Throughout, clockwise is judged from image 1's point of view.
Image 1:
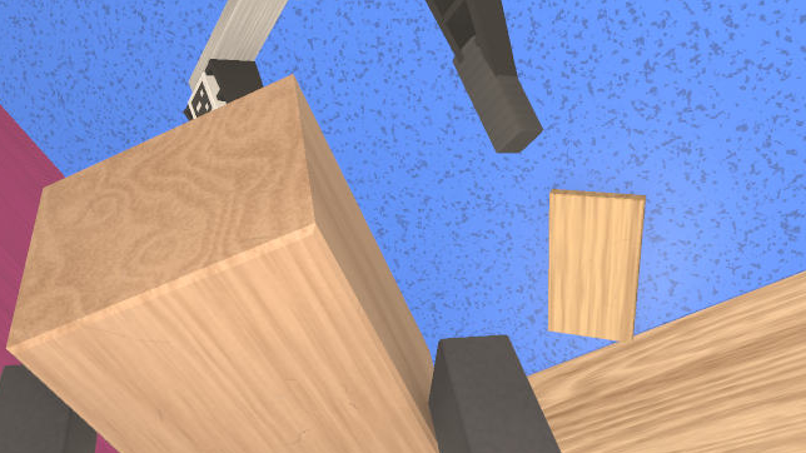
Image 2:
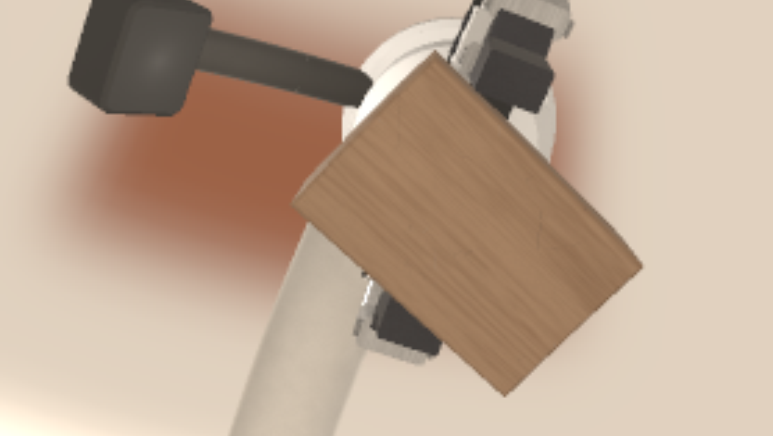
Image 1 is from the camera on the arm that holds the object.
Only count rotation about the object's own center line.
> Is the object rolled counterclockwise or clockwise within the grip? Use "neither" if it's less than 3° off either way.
counterclockwise
